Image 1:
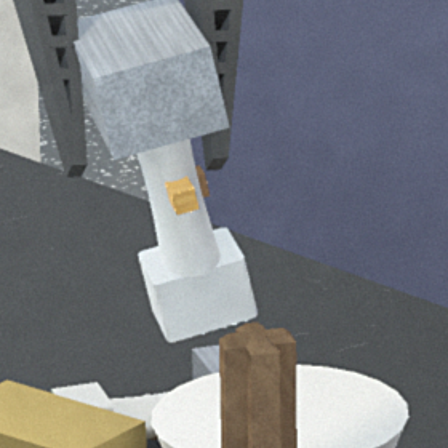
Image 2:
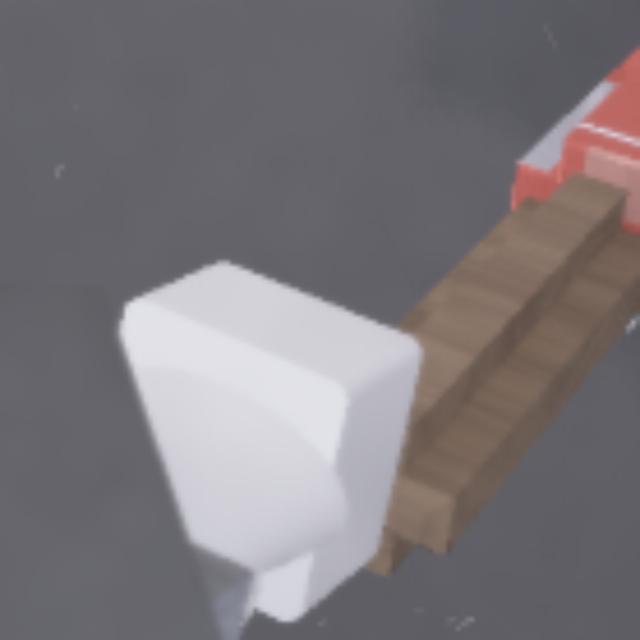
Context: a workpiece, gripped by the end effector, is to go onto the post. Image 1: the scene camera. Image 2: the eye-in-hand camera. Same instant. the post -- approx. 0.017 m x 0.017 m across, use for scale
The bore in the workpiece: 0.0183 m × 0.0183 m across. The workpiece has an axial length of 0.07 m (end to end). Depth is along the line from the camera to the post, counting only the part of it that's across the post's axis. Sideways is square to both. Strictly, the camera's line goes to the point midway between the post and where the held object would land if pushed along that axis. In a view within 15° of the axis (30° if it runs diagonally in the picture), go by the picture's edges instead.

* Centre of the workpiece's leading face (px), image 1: (205, 313)
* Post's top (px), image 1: (257, 332)
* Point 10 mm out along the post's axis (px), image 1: (256, 292)
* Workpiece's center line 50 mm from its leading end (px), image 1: (155, 116)
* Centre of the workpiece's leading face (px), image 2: (293, 407)
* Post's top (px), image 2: (357, 501)
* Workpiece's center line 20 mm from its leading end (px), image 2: (180, 475)
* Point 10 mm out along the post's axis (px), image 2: (307, 558)
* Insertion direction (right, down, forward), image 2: [0.55, -0.25, 0.80]
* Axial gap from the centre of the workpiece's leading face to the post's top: 7.7 mm
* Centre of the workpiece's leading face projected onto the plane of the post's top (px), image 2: (333, 368)
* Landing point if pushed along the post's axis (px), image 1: (205, 344)

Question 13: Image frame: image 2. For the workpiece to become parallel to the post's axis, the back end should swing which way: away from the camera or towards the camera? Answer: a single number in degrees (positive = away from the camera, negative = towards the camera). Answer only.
10

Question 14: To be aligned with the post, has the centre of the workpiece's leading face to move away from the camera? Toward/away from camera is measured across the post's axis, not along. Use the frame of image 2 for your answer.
Yes

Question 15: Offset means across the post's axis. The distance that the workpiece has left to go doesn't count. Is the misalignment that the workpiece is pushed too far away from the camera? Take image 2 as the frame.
No

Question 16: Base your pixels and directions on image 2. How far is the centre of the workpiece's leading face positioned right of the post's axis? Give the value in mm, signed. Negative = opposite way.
-9.9

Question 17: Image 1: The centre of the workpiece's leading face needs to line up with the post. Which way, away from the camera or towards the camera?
Away

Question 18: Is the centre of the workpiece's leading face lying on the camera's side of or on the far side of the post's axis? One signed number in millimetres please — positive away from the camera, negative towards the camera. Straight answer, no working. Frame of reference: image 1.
-6.6
